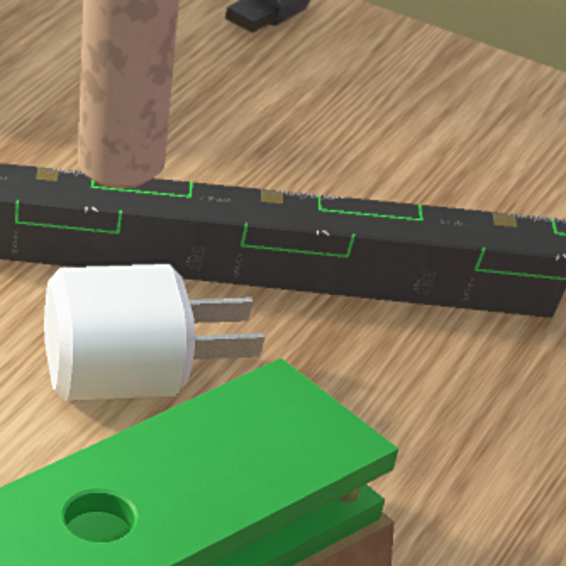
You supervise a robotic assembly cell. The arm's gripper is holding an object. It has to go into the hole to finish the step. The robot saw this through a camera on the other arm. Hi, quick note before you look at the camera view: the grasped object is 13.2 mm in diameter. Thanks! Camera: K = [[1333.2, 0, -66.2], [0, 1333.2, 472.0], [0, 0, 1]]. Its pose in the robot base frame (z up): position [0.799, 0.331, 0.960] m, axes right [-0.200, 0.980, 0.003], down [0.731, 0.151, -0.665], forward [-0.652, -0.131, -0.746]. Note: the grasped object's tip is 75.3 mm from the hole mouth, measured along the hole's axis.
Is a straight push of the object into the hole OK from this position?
Yes. It's lined up and straight, so slide it straight in.

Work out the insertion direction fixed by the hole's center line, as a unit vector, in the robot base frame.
[0.07, 0.06, -1.00]

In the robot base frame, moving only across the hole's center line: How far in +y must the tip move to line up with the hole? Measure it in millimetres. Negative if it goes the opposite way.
0

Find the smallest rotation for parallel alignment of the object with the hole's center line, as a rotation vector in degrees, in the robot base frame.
[0, 0, 0]

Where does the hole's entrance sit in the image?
(99, 515)

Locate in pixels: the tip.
(120, 171)

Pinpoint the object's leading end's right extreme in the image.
(152, 172)

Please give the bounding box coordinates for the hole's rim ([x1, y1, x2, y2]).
[64, 490, 134, 540]

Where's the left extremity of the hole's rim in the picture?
(64, 512)

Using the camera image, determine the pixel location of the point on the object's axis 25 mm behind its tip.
(130, 14)

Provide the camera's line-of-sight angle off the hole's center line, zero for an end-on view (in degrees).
44°

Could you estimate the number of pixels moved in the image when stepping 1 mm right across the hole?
5.2

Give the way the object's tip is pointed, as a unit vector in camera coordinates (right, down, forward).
[0.04, 0.72, 0.69]

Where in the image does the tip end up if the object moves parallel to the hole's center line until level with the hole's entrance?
(100, 515)

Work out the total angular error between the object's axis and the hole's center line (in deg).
0°
